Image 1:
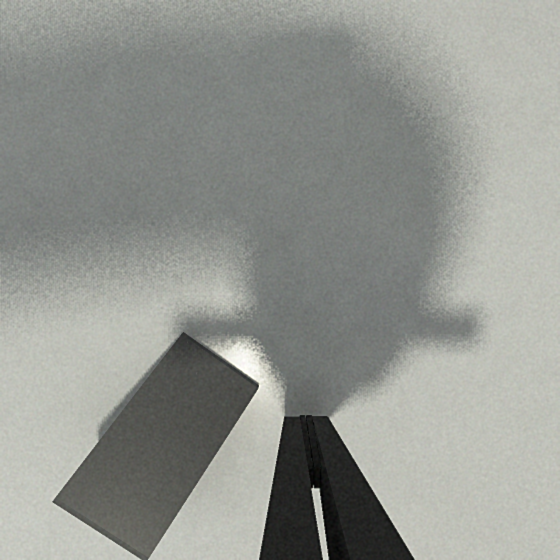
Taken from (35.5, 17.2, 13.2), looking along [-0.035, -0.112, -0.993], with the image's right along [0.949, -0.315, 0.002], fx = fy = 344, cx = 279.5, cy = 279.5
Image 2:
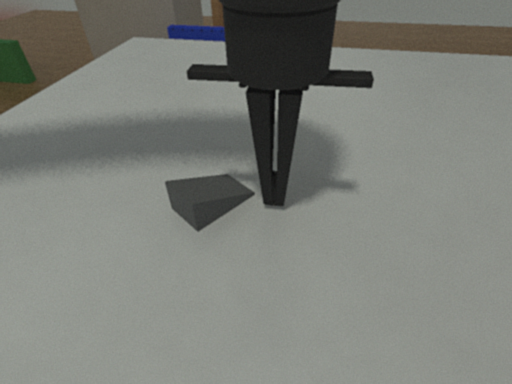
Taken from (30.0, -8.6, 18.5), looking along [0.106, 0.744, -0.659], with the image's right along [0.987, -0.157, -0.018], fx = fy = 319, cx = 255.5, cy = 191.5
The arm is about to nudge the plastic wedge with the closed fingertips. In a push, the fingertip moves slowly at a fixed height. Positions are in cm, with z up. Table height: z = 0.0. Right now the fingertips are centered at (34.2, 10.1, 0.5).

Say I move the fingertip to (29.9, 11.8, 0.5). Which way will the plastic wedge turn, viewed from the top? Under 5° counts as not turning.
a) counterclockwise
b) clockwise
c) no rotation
a
